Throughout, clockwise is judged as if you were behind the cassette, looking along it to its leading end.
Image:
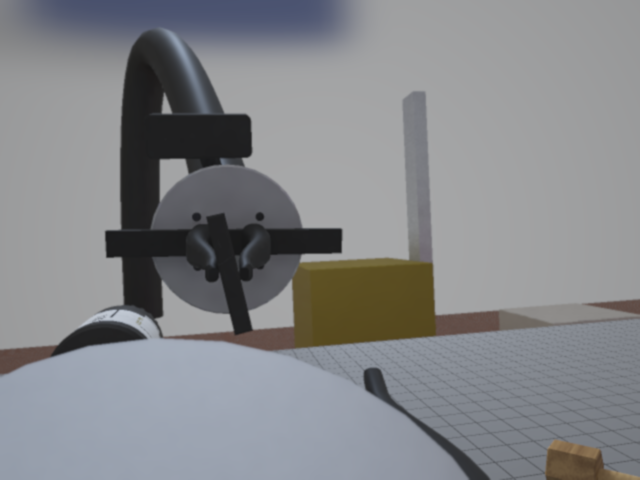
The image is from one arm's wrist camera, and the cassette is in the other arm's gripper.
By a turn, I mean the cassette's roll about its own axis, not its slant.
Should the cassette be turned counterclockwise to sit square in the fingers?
Yes
